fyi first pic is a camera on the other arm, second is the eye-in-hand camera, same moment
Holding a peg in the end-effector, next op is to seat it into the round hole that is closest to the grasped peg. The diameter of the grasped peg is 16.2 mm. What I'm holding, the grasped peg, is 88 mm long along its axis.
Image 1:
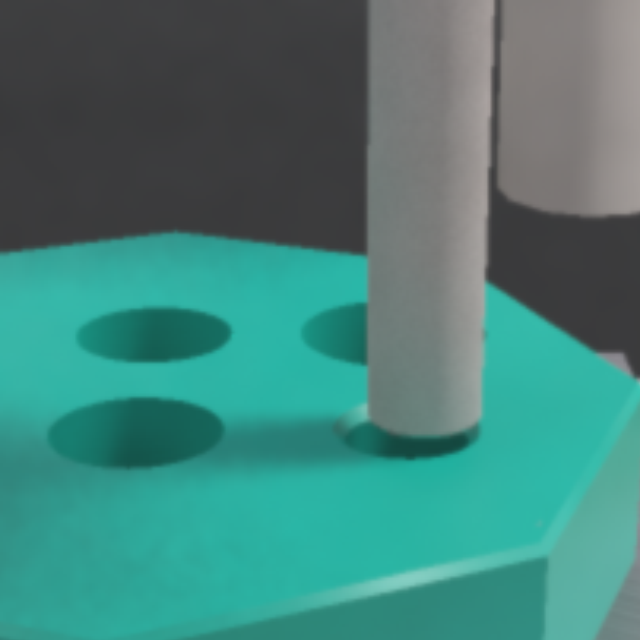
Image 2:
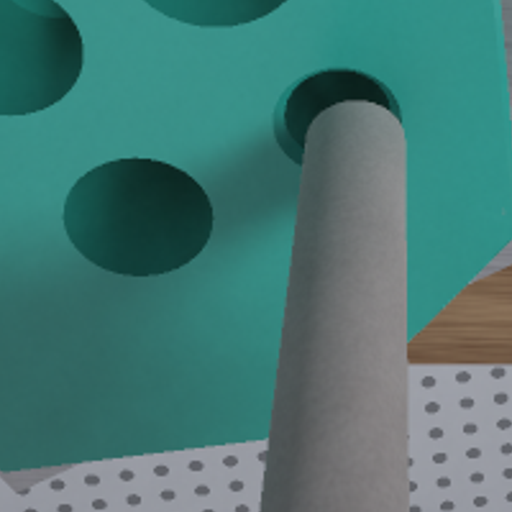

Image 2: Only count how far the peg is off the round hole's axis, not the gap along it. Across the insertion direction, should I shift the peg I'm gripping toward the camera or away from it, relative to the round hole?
I should shift it toward the camera.
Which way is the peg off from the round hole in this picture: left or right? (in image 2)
right
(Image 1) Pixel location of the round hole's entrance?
(407,428)
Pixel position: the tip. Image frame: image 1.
(424,417)
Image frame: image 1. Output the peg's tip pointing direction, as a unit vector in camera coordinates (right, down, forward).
[-0.03, 0.91, 0.40]
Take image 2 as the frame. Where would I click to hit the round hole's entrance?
(337,122)
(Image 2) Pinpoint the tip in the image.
(355,138)
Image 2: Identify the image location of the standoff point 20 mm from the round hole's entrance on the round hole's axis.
(329,215)
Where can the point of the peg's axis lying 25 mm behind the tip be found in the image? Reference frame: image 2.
(348,264)
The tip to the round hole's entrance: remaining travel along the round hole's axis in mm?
3 mm
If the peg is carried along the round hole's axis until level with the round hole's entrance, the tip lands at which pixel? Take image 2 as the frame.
(356,127)
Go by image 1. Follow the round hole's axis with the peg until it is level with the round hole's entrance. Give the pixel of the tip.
(423,435)
